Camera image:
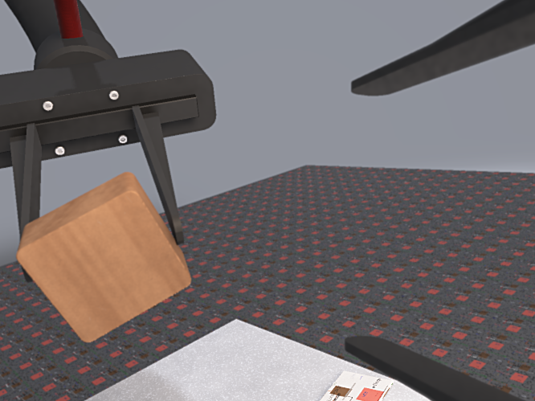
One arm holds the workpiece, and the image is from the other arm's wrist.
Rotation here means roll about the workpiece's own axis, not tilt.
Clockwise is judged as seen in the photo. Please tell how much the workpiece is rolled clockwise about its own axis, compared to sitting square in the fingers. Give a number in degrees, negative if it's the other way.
-19

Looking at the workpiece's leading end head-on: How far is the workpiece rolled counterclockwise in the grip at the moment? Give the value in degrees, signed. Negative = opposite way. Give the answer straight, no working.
19

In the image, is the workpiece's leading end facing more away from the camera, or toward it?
Toward

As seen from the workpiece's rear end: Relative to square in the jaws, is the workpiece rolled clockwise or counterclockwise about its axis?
Clockwise

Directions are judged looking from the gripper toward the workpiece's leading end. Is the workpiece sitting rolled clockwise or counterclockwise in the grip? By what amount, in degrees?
Clockwise, 19°
